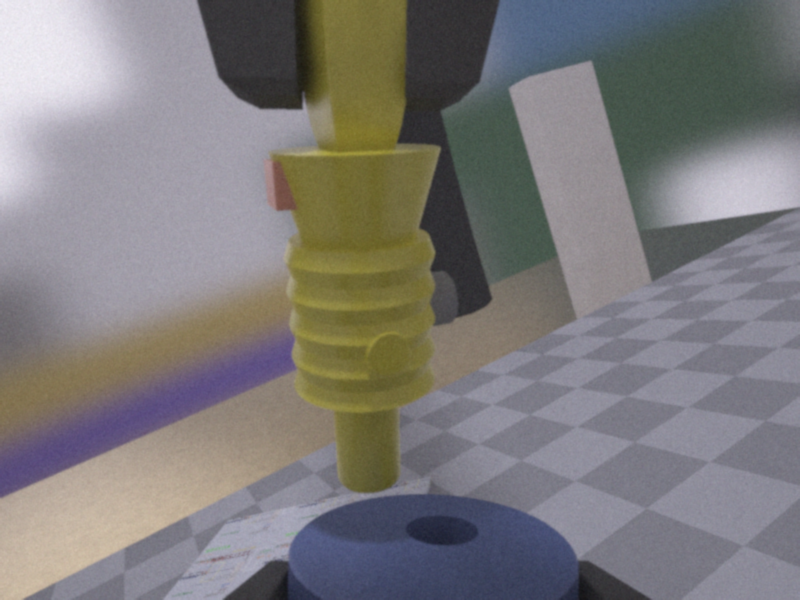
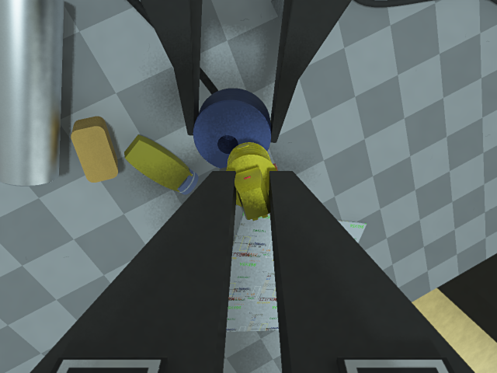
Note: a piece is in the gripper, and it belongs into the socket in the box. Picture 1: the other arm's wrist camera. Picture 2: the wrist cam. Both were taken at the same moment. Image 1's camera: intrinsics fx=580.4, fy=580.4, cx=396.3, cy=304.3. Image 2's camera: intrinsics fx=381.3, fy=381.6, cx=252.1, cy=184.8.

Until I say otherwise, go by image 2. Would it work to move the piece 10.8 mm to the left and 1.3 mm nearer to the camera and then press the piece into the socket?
No. Tilt the piece's back end 17° further from the camera, pivoting on its tip. Then make that move, and push it straight in.
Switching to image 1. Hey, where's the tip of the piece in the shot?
[369, 475]
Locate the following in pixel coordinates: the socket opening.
[441, 529]
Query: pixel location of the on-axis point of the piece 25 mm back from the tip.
[362, 317]
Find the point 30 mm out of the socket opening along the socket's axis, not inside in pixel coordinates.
[444, 325]
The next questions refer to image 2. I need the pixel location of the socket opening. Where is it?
[227, 144]
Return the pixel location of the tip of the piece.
[248, 156]
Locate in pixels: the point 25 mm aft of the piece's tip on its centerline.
[249, 168]
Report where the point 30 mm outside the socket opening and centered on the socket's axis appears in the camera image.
[222, 175]
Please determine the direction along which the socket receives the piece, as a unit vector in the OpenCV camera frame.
[0.02, -0.55, 0.84]
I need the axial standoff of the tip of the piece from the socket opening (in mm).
7.4
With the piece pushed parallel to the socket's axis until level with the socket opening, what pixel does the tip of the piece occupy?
[248, 149]
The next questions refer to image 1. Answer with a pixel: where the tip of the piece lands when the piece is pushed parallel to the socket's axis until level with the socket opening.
[369, 524]
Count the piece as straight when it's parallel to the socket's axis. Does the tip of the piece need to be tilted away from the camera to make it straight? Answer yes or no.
no
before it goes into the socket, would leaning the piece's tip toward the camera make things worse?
no
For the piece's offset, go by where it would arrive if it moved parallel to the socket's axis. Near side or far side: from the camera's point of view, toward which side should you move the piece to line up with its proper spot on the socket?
Near side
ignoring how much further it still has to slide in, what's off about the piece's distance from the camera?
it's too far
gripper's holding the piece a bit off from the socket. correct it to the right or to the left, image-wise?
to the right
